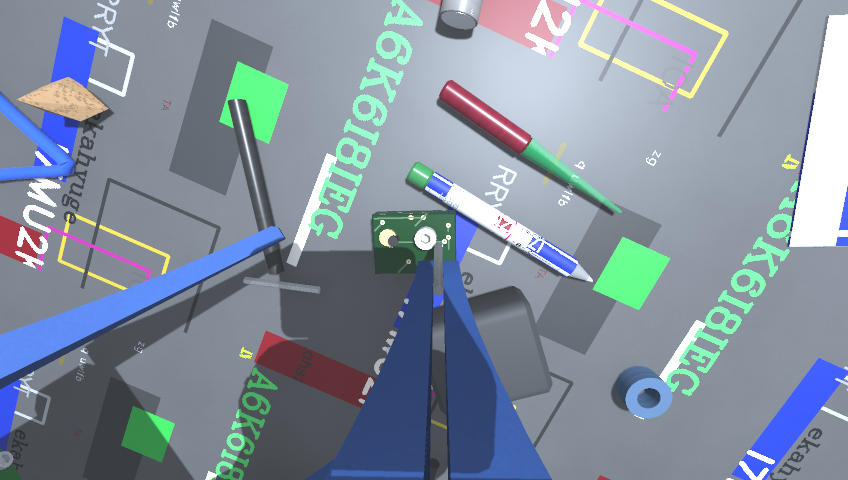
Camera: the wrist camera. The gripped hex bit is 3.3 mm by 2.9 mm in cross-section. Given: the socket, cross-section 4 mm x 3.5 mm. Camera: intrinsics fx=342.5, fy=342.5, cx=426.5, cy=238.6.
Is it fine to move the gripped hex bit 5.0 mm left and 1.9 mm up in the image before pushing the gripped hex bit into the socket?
No. Tilt the gripped hex bit's tail end 10 deg up in the image, pivoting on its tip. Then make that move, and slide it straight in.
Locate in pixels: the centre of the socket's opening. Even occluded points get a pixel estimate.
(425,239)
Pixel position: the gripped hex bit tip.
(438,245)
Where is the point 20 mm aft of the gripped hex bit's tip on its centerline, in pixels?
(438,268)
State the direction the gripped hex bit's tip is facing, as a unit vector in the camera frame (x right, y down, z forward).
[0.03, -0.35, 0.94]
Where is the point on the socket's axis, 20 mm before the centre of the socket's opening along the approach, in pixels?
(421,250)
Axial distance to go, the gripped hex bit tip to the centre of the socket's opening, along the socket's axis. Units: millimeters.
Hard to tell when looking along the axis: about 0 to 10 mm. A side view would settle it.
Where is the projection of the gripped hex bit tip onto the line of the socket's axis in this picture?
(424,240)
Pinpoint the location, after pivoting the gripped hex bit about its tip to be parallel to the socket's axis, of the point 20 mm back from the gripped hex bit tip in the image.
(437,258)
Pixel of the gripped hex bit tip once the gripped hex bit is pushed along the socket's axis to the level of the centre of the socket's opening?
(438,244)
